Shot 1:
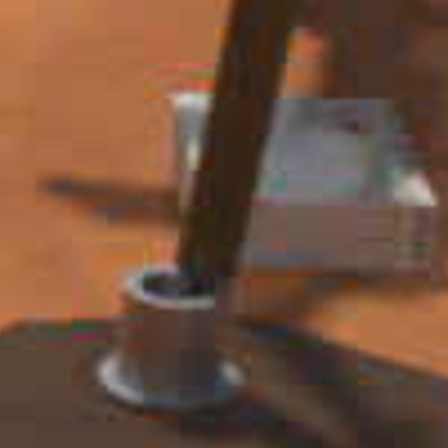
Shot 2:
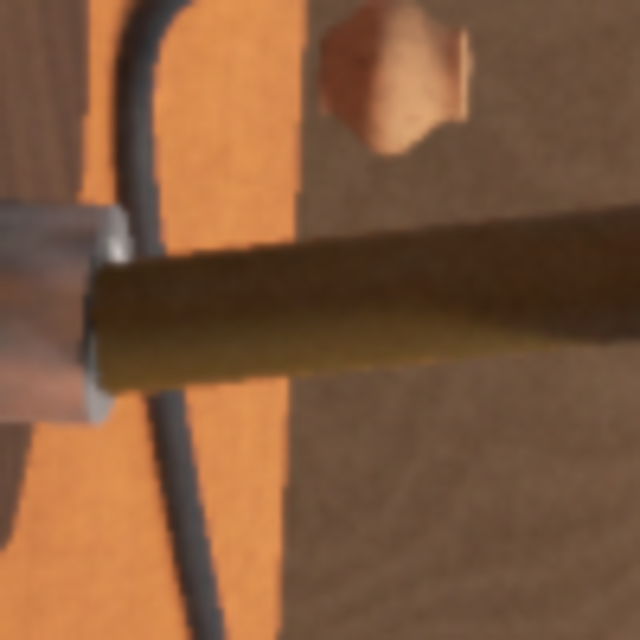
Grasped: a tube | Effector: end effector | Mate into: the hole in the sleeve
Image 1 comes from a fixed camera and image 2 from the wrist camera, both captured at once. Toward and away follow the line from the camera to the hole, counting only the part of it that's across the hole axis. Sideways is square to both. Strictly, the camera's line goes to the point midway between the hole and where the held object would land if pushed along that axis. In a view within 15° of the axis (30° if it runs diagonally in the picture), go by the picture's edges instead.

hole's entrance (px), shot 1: (177, 285)
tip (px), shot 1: (205, 265)
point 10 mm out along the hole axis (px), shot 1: (184, 201)
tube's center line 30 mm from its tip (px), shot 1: (261, 21)
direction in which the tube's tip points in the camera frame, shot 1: [-0.16, 0.80, 0.58]
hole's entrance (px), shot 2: (107, 313)
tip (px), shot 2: (108, 328)
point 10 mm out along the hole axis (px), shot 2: (273, 322)
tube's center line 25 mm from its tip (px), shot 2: (538, 282)
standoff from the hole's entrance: 1 mm
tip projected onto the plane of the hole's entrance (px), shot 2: (88, 327)
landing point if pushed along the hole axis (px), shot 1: (205, 275)
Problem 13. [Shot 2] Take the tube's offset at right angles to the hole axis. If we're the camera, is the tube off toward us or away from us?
toward us
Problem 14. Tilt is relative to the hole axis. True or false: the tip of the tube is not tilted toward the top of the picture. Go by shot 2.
True
